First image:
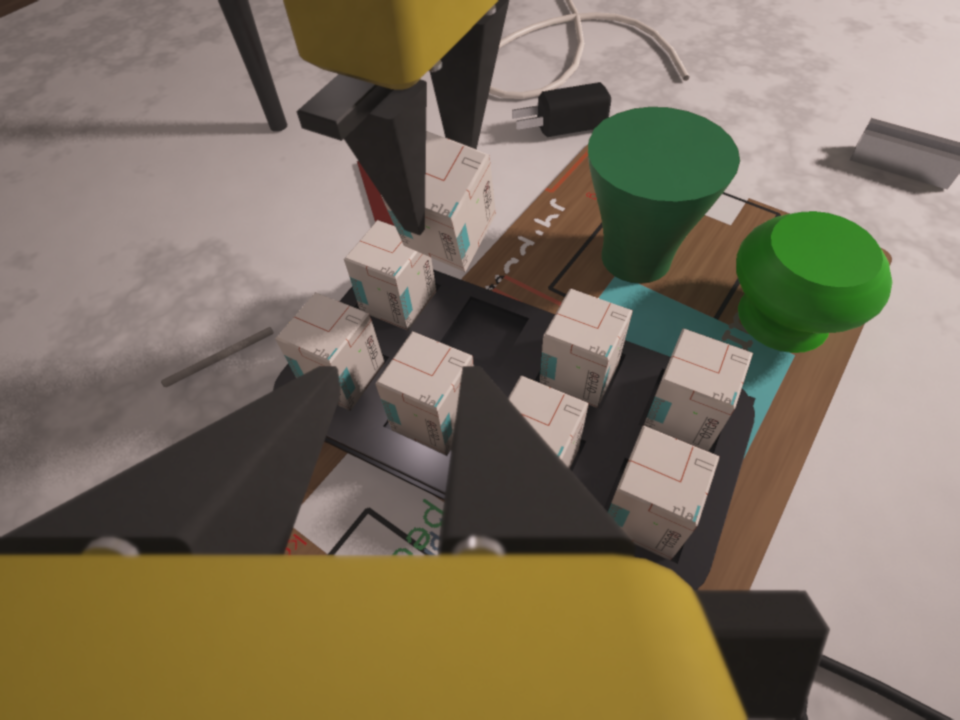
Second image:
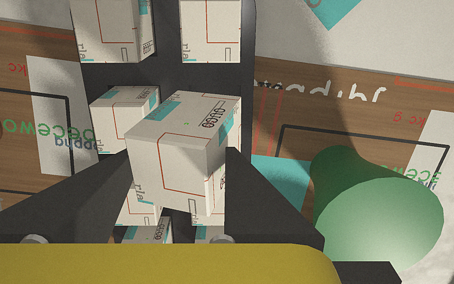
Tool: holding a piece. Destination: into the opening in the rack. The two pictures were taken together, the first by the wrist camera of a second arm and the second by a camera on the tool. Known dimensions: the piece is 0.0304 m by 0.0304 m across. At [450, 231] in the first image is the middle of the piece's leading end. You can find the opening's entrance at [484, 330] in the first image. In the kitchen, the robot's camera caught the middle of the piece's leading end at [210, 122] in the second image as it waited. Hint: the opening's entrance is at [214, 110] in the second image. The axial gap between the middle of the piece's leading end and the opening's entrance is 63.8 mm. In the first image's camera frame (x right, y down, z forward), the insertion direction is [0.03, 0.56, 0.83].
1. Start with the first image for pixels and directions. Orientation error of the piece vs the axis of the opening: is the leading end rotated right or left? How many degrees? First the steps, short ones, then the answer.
Leading end at [450, 231]
30 mm back along its center line: [440, 194]
If it were straight, that would be at [444, 175]
The difference has a component of 5.0 px left
At about 2.52 px/mm, that's 5.0 / 2.52 = 2.0 mm
Its tail end leans asin(2.0 / 30) = 4° that way, so its leading end points right
So: right, 4 degrees
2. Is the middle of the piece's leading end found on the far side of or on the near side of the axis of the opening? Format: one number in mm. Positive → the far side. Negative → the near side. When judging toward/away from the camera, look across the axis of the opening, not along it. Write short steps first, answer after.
The first image: leading end at [450, 231], opening at [484, 330]
The second image: leading end at [210, 122], opening at [214, 110]
Let g be the gap along the axis, d the offset away from the first image's camera, and s the offset to the right in the first image
s ≈ -12.4 mm
In the first image it looks 44.7 mm out along the axis: 0.6 g + 0.8 d + 0.03 s = 44.7
In the second image it looks 6.1 mm out along the axis: 0.32 g - 0.6 d + 0.74 s = 6.1
Solving: g = 63.7 mm, d = 8.5 mm
So: 8.5
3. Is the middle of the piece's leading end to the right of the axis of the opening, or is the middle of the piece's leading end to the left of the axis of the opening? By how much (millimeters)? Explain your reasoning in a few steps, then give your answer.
Leading end at [450, 231], opening at [484, 330]
Gap along the axis ≈ 63.8 mm
Pushed straight in, it lands at [460, 319]
Its miss has a component of 23.6 px left
Scale that way ≈ 1.9 px/mm
Offset = 23.6 / 1.9 = 12.4 mm
So: left, 12.4 mm
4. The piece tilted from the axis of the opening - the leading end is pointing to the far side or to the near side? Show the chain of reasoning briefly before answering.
If it were straight, the piece would be seen about 46° from end-on
It's seen about 29° from end-on
Its tail end leans 46 - 29 = 17° to the near side, so its leading end points to the far side
So: far side
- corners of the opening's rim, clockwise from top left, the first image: [470, 296], [529, 318], [499, 368], [438, 343]
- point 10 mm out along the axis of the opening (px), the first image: [484, 318]
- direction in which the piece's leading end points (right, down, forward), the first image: [0.07, 0.28, 0.96]
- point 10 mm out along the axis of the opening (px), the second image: [214, 115]
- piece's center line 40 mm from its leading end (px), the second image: [173, 169]
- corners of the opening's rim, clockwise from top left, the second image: [188, 85], [240, 85], [239, 133], [190, 133]
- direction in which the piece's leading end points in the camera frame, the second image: [0.30, -0.49, 0.82]
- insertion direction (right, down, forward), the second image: [0.00, -0.41, 0.91]
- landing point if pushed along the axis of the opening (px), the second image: [215, 88]
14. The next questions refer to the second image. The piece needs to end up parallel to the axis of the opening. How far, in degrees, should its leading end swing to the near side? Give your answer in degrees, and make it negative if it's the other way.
-9
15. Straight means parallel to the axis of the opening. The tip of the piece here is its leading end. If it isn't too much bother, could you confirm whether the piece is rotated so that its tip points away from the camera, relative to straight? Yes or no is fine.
No
